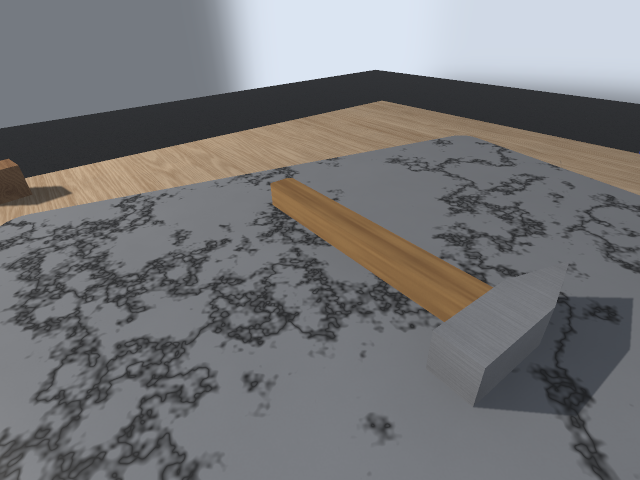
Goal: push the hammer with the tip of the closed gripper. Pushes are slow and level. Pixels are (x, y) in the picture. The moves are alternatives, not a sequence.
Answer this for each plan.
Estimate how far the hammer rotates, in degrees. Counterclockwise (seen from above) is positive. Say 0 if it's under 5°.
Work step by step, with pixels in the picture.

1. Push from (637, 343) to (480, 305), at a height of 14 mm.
Center of mass: (479, 311)
The line of the push goes through the center of mass.
That leaves almost no lever to turn it.
Answer: 0

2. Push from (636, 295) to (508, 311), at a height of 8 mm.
Center of mass: (479, 311)
Looking along the push, its line passes 1 mm right of the center of mass.
The fingertip meets that side 45° from head-on, so it slides along it, and the force ends up right of the center of mass.
That turns it counterclockwise.
Answer: 20

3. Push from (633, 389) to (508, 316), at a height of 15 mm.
Center of mass: (479, 311)
Looking along the push, its line passes 2 mm right of the center of mass.
That leaves almost no lever to turn it.
Answer: 0
